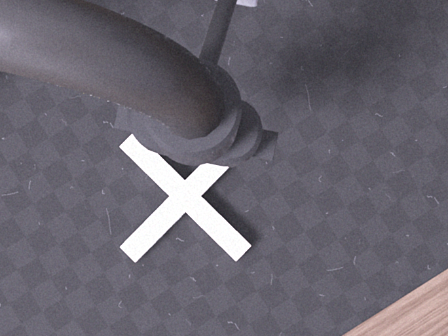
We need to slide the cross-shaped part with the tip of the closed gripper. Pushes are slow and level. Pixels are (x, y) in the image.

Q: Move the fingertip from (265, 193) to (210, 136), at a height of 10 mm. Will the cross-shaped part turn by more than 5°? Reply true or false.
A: true
